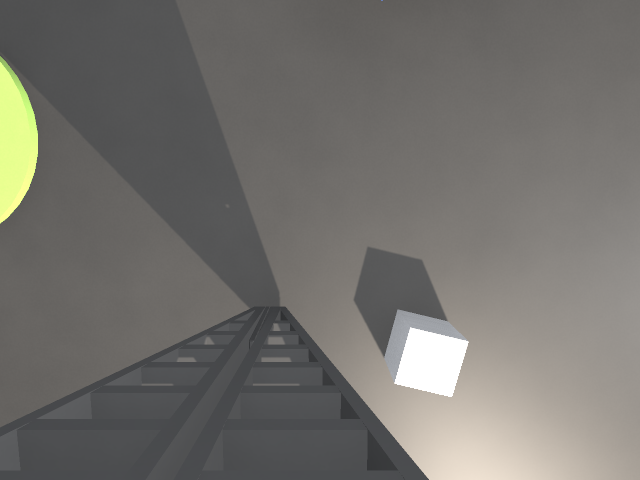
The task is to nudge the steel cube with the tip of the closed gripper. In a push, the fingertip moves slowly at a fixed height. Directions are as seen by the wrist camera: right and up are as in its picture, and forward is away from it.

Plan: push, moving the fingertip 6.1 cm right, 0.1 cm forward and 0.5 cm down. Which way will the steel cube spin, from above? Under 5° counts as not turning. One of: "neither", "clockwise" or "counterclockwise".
clockwise

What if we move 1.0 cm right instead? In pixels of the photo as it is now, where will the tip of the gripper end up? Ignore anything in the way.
[294, 314]

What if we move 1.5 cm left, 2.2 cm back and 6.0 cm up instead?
[218, 160]
